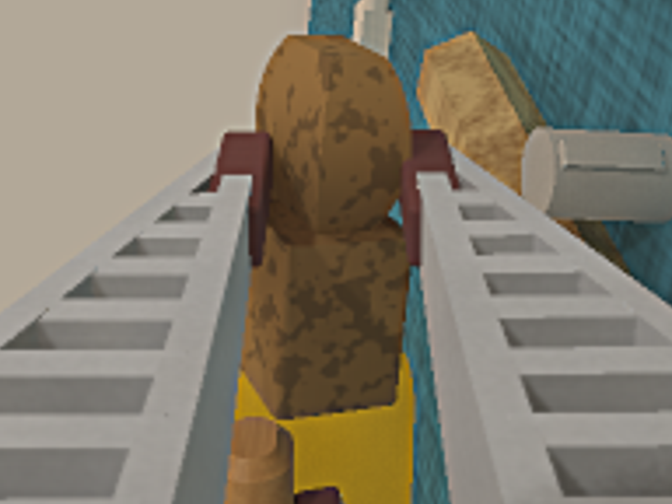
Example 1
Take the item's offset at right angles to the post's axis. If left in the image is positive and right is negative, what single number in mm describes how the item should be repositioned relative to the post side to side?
+7.0 mm
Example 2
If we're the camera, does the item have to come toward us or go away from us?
toward us
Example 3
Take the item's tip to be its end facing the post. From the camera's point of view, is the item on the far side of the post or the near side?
The far side
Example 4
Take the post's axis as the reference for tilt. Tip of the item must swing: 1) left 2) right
2
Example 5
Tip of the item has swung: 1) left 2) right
1
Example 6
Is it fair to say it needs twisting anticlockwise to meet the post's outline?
No
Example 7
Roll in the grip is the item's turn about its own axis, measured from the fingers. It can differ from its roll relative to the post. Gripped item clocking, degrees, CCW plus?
+23.0°
